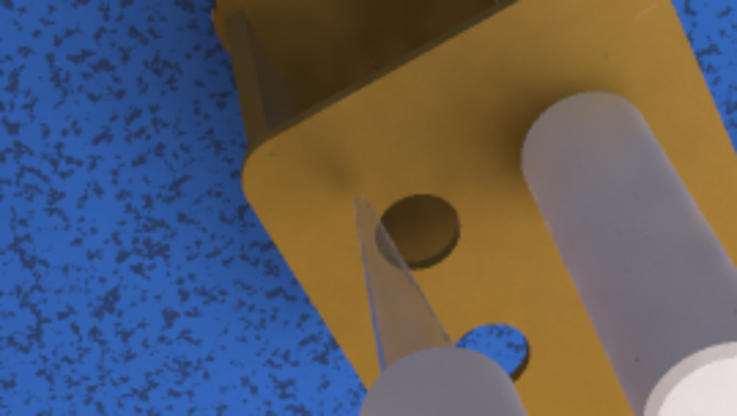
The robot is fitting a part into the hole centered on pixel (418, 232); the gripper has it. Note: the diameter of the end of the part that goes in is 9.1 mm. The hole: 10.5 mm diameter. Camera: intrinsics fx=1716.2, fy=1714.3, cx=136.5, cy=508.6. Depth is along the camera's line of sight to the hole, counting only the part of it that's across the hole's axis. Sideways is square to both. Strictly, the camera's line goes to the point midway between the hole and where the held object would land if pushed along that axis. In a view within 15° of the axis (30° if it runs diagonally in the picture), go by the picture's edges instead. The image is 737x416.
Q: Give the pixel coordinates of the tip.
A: (360,203)
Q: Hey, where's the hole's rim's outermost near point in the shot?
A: (407,196)
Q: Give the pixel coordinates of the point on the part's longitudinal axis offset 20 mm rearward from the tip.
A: (387,276)
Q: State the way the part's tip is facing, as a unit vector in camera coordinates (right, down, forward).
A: [-0.03, -0.55, 0.84]
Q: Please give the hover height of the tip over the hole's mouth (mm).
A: 4.2
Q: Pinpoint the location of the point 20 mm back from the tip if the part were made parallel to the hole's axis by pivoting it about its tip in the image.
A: (385,289)
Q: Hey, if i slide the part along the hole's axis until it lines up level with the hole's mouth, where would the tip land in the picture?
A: (355,186)
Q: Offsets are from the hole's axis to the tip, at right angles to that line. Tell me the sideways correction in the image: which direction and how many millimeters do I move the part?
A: Right, 5.4 mm
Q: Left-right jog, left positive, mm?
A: -5.4 mm
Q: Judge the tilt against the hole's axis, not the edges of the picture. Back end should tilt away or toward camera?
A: away
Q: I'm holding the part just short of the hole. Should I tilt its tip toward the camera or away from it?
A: Toward the camera.
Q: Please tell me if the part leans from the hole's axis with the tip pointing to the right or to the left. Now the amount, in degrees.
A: 2 degrees left
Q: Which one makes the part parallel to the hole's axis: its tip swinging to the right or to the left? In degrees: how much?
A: 2 degrees right
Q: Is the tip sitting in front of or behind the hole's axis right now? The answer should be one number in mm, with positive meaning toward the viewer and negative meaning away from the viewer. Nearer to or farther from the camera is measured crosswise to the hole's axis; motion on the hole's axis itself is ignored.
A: 8.8
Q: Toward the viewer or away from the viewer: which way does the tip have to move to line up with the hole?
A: away
